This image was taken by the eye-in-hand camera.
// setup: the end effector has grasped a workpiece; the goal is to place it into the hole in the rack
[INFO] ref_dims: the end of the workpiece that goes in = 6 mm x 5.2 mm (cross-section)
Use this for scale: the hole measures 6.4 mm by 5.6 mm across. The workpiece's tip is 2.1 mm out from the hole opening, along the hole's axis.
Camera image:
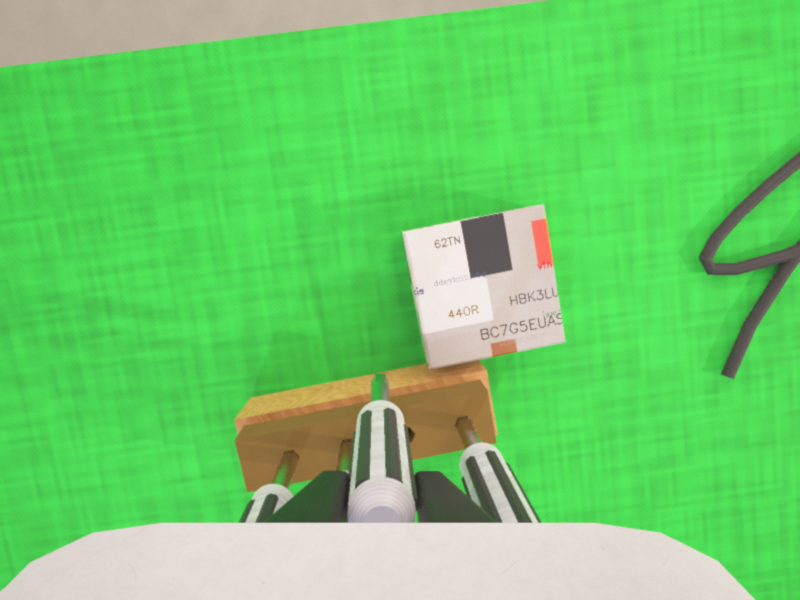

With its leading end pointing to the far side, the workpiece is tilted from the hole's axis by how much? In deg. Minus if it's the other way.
-1
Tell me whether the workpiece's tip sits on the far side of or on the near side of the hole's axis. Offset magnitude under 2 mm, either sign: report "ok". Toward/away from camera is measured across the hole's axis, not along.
Near side
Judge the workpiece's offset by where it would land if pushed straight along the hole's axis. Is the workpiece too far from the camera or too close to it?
Too close to the camera, by 21.2 mm.
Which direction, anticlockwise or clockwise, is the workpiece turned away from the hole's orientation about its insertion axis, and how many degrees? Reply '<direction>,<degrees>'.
clockwise,12
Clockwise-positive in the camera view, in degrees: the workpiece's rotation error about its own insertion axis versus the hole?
12°
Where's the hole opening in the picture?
[406, 435]
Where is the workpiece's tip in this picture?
[379, 380]
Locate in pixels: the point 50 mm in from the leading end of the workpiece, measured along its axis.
[380, 438]
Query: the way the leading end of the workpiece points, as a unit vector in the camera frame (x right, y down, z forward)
[-0.04, -0.14, 0.99]
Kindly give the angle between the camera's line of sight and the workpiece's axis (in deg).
17°
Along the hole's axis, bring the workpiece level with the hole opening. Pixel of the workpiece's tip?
[379, 378]
